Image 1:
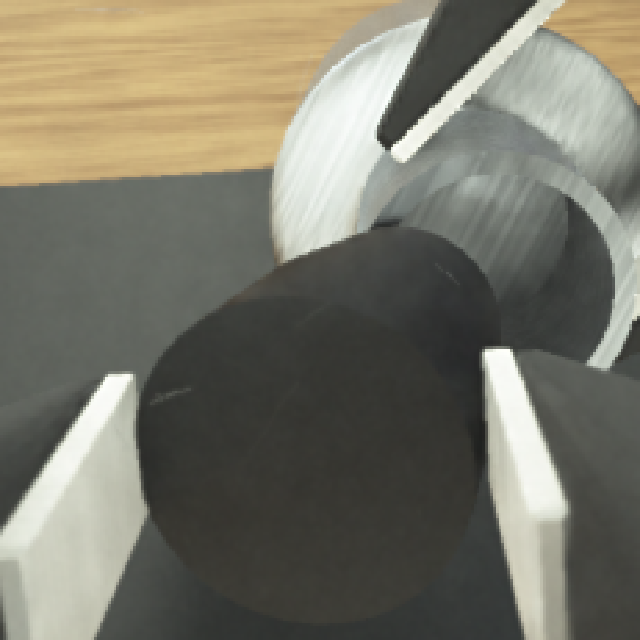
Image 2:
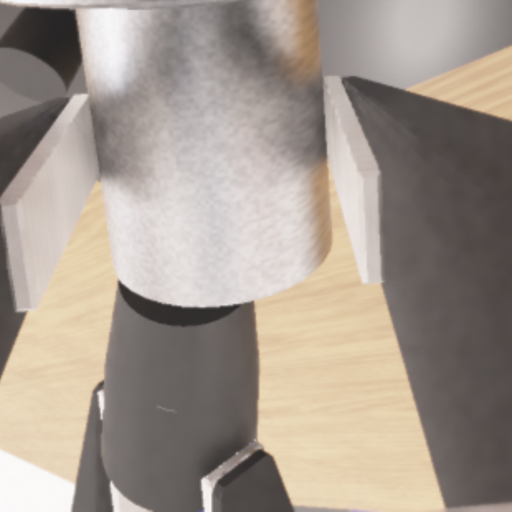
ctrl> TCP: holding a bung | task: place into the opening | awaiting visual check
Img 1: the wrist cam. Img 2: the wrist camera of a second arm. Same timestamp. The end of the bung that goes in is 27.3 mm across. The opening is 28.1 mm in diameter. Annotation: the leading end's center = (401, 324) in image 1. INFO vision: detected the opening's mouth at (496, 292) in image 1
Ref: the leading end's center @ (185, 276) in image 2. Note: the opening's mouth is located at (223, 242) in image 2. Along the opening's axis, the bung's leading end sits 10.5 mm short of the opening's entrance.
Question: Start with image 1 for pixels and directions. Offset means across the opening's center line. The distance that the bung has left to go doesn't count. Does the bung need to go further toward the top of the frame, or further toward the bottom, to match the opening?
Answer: Further toward the top
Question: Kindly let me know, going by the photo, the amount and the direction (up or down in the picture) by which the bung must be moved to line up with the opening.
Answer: Up, 0.8 mm
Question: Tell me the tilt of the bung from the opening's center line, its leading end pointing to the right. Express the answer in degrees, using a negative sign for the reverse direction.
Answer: 13
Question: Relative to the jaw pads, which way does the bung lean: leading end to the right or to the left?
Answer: Right
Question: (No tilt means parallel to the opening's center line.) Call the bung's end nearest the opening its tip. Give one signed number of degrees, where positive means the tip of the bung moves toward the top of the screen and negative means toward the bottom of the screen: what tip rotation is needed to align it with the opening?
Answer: -2
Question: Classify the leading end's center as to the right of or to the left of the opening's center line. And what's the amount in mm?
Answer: Left, 11.4 mm
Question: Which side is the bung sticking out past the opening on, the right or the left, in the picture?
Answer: left
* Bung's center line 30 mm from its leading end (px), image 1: (330, 424)
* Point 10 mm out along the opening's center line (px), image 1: (504, 315)
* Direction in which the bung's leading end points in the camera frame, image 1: [0.17, -0.30, 0.94]
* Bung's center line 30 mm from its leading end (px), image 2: (181, 404)
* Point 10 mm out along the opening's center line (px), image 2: (229, 299)
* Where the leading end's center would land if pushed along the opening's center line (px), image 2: (179, 219)
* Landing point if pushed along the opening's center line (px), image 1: (399, 300)
